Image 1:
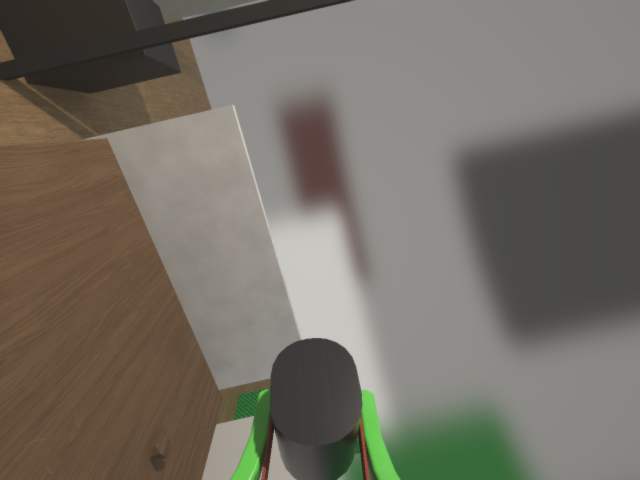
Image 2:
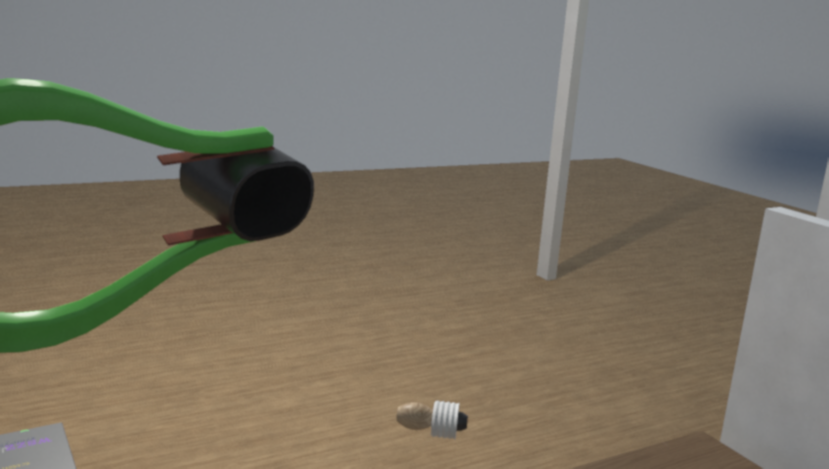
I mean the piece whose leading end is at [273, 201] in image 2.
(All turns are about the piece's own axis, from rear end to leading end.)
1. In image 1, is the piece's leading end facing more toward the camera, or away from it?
away
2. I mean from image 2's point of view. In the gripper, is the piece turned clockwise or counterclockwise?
clockwise
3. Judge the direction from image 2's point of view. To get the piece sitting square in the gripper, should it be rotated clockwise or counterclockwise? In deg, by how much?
counterclockwise, 5.6°
